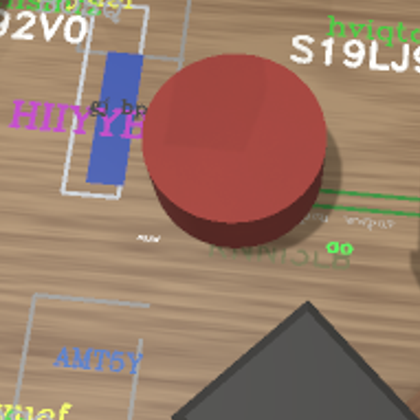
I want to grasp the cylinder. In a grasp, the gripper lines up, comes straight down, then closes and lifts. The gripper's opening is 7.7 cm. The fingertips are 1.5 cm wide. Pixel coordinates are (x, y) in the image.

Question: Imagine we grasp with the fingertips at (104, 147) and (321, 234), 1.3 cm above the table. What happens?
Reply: It's held firmly, and lifts cleanly.
